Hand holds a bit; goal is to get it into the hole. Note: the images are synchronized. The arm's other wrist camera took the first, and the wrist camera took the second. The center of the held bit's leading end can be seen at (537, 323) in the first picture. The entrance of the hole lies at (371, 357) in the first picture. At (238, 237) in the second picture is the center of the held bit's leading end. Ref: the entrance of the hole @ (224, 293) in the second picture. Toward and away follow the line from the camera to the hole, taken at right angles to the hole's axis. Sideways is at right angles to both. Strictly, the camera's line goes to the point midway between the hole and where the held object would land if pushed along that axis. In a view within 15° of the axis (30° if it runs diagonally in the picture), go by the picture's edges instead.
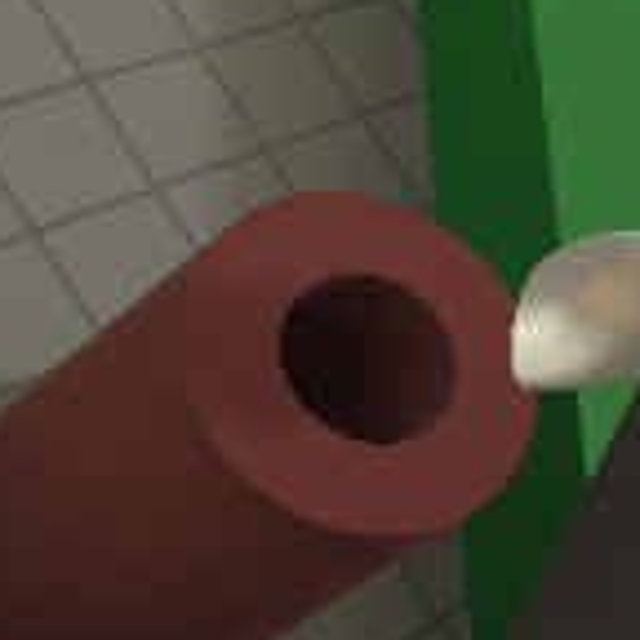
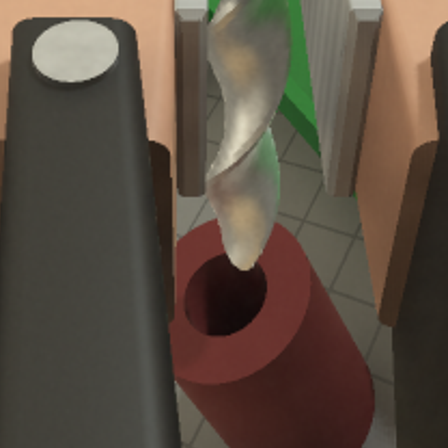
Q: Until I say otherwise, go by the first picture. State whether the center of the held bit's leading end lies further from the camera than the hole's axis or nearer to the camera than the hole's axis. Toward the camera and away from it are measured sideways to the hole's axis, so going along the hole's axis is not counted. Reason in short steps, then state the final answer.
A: The first picture: leading end at (537, 323), hole at (371, 357)
The second picture: leading end at (238, 237), hole at (224, 293)
Let g be the gap along the axis, d the offset away from the first picture's camera, and s the offset downward in the first picture
s ≈ 4.0 mm
In the first picture it looks 7.6 mm out along the axis: 0.64 g + 0.77 d - 0.02 s = 7.6
In the second picture it looks 4.8 mm across the axis (right is positive): 0.81 d + 0.58 s = 4.8
Solving: g = 8.3 mm, d = 3.1 mm
So: further
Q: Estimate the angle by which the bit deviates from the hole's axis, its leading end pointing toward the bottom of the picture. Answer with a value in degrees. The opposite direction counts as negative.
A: -19
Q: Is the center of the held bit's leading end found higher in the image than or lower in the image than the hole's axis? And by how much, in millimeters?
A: 4.0 mm lower
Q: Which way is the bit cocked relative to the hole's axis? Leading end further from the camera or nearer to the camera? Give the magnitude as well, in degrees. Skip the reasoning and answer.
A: 10 degrees nearer
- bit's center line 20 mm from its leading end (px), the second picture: (244, 120)
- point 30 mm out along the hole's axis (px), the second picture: (122, 141)
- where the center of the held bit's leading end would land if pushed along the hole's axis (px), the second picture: (262, 277)
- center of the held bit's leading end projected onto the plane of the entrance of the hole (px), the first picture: (450, 385)
